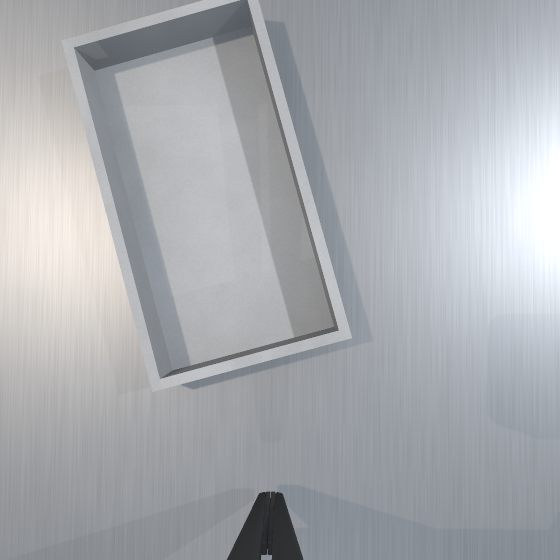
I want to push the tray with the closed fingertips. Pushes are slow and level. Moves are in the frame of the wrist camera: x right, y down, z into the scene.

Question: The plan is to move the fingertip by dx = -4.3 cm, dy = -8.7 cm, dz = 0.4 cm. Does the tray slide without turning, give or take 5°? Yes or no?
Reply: No

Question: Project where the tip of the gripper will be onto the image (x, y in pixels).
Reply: [164, 274]

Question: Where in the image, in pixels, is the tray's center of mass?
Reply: [210, 194]

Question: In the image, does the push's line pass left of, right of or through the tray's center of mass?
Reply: Left of it
